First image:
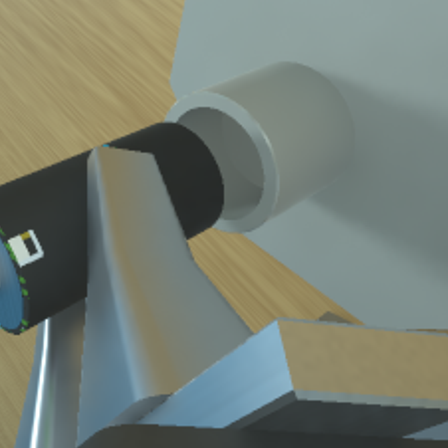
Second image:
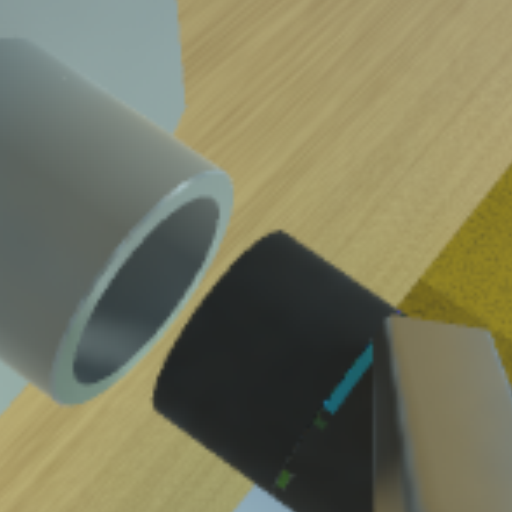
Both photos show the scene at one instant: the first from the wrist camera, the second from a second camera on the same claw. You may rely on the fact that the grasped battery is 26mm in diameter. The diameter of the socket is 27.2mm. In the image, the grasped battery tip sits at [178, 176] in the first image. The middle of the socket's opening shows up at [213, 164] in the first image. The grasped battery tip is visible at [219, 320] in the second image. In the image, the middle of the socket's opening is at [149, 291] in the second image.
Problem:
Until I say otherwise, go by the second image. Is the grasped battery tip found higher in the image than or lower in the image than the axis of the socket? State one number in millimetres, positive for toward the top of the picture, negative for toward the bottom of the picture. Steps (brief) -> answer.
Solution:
Tip at [219, 320], socket at [149, 291]
Gap along the axis ≈ 9.2 mm
Pushed straight in, it lands at [158, 277]
Its miss has a component of 17.3 px toward the top of the picture
Scale that way ≈ 8.36 px/mm
Offset = 17.3 / 8.36 = 2.1 mm
Final answer: +2.1
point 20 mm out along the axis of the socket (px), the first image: [150, 194]
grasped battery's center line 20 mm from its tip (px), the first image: [111, 209]
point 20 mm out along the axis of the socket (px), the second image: [283, 387]
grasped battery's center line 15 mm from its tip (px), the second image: [322, 393]
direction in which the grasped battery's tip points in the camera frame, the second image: [-0.81, -0.57, 0.15]
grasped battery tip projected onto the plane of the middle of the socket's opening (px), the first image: [206, 163]
